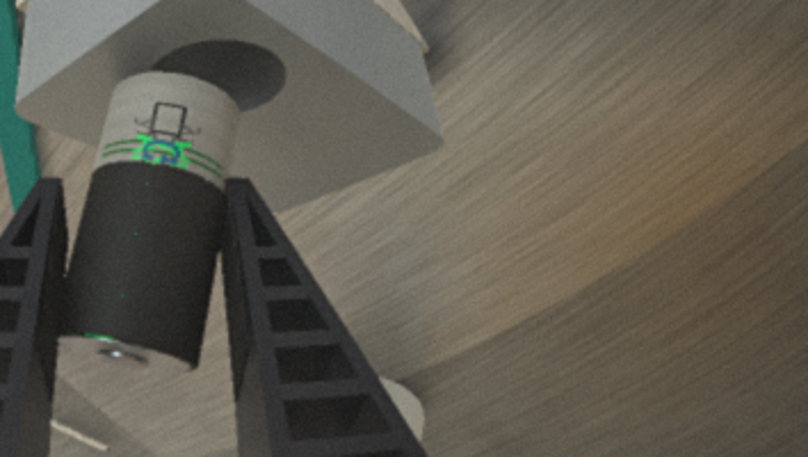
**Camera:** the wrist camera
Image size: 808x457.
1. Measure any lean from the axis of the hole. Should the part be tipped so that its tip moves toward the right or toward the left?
Its tip should move toward the left.

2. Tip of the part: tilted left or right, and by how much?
Right by 12°

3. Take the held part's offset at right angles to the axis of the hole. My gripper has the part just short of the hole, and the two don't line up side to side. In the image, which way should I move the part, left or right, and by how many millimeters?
Right, 8.5 mm
